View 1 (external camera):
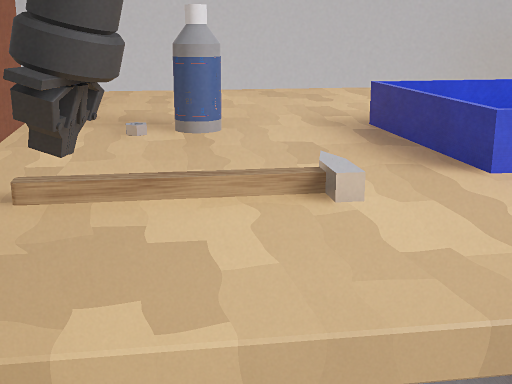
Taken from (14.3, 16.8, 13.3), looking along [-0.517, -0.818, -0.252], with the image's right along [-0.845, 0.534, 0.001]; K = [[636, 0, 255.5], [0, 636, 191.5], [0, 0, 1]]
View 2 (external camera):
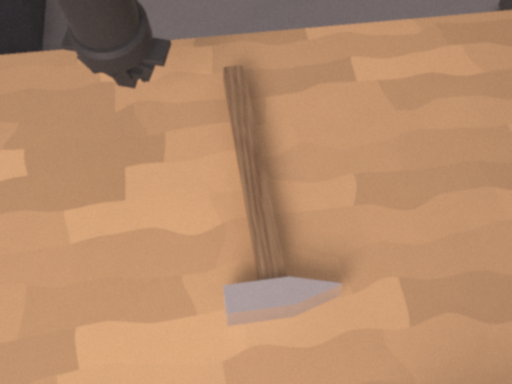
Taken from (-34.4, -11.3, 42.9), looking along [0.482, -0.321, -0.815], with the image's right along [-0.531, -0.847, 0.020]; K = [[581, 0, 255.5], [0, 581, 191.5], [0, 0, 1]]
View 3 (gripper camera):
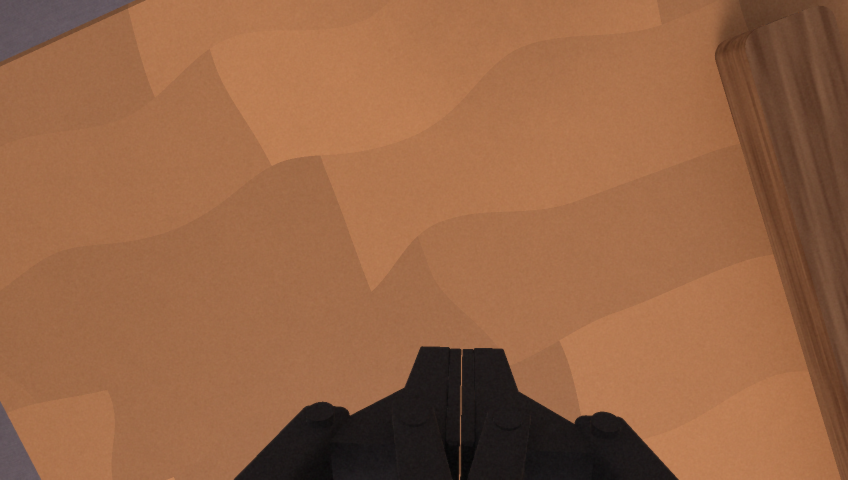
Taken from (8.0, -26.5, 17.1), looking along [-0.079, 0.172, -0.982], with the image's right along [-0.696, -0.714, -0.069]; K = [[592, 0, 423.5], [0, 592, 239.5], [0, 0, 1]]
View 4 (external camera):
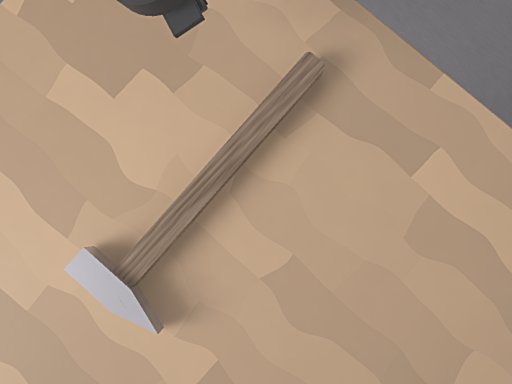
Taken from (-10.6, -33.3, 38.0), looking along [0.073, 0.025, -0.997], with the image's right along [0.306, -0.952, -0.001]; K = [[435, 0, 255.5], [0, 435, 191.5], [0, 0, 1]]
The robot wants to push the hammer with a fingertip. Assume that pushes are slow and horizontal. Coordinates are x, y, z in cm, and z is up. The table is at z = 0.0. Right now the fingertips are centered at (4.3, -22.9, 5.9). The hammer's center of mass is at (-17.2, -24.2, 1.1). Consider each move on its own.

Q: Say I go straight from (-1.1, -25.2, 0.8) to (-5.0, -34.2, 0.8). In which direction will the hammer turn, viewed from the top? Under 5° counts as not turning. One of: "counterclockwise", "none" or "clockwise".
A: clockwise

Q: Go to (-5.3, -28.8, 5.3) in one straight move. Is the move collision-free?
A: Yes.

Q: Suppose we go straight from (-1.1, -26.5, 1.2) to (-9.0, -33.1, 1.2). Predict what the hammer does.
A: It slides, and turns clockwise by about 30° (seen from above).
